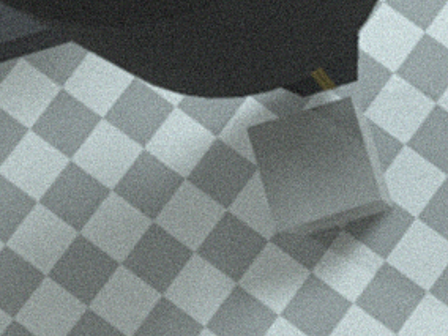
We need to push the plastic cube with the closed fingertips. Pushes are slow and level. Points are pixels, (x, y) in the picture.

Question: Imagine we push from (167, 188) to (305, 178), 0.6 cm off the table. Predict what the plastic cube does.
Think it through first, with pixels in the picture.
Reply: In the picture, it goes mostly right.
The center of mass is at (326, 171). Projected to the push's height, it's at (332, 175).
The push's line passes through the center of mass.
Pushing right, through the center of mass, slides it with almost no turn.
Answer: It slides along with almost no turn.
